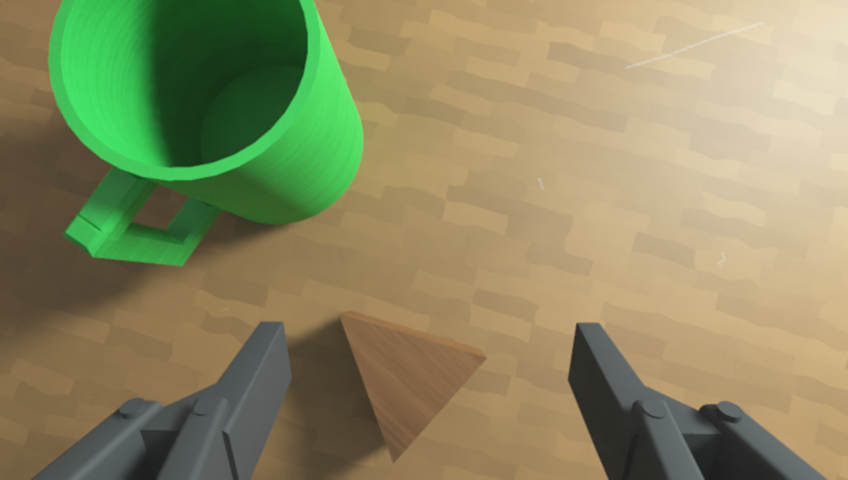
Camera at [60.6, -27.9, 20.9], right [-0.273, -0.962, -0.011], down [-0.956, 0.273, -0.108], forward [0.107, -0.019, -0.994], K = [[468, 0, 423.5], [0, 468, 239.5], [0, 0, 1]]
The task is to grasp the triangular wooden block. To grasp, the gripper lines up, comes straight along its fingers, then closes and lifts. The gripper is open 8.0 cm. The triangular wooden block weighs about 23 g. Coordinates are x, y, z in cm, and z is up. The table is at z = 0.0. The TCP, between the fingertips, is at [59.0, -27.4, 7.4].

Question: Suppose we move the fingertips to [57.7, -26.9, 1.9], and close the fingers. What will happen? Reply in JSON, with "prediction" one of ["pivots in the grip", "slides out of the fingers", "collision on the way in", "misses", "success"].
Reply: {"prediction": "success"}

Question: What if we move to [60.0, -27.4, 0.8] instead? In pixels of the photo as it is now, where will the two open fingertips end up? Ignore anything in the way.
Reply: [328, 306] and [516, 307]

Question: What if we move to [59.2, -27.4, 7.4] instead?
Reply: [285, 342] and [569, 344]
